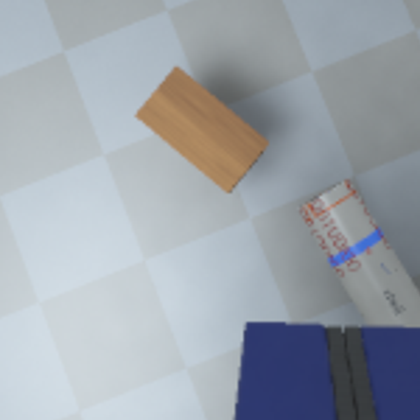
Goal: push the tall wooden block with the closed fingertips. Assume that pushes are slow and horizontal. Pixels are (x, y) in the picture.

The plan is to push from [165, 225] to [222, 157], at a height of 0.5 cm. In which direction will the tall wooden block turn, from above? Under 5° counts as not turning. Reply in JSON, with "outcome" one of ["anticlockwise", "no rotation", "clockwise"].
{"outcome": "anticlockwise"}
